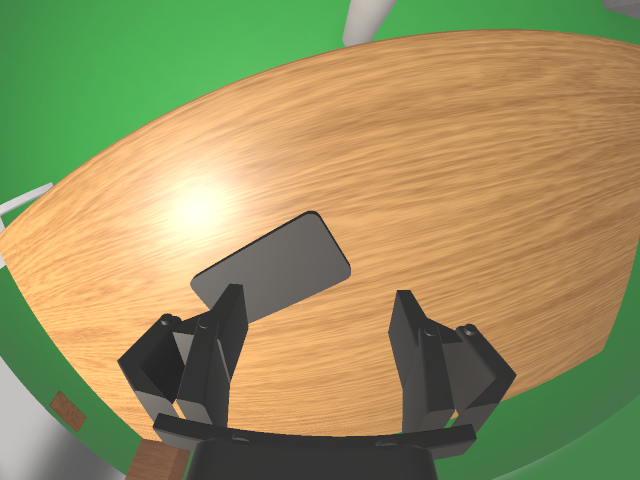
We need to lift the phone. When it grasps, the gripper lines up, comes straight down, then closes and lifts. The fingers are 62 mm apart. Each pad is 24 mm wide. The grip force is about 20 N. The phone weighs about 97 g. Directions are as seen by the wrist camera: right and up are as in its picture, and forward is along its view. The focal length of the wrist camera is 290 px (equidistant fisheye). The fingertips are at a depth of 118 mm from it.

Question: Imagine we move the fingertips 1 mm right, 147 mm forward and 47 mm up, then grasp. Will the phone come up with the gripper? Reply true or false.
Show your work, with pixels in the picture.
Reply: Open fingertips: (286, 220) and (354, 222)
Their height above the table: 4 mm
Way in: a finger hits the phone at (286, 233).
Answer: false

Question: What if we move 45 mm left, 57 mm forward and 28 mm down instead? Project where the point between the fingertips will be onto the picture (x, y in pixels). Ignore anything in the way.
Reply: (247, 330)

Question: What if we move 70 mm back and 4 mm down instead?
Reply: (317, 417)
